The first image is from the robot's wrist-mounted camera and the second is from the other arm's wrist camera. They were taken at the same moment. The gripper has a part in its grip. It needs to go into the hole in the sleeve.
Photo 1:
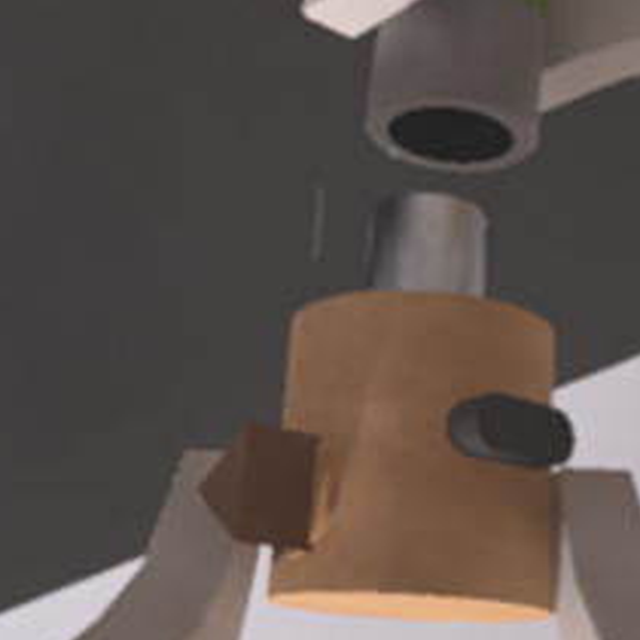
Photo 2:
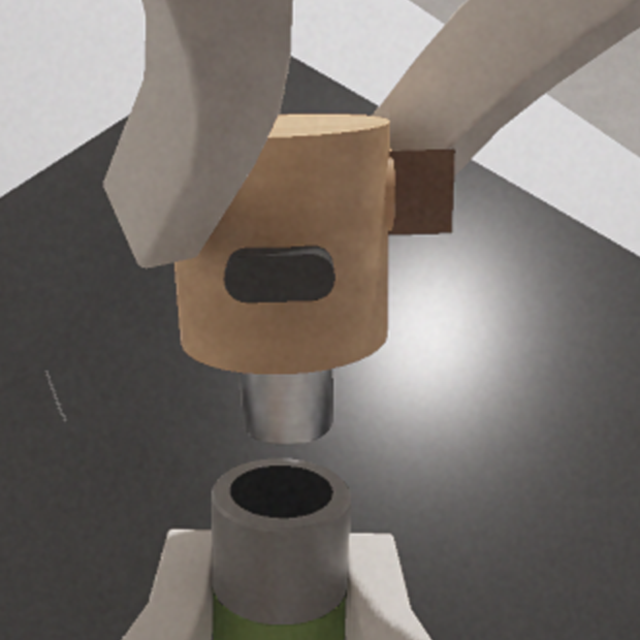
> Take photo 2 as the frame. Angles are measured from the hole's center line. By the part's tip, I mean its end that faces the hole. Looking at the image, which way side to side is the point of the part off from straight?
Right
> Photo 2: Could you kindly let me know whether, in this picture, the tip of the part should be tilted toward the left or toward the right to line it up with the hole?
The tip should be tilted toward the left.
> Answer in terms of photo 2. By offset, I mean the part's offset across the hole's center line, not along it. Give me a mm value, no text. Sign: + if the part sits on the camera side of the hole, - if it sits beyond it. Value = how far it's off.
-1
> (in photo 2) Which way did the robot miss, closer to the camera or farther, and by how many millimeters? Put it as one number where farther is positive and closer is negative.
+1 mm
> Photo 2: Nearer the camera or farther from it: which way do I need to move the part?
Nearer the camera.
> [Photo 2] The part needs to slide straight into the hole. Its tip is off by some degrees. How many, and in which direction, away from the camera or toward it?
2 degrees, away from the camera.
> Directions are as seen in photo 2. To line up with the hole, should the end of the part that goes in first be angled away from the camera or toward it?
toward
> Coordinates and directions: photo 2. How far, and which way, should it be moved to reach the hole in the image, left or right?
1 mm left
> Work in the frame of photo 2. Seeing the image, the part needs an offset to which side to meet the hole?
The left
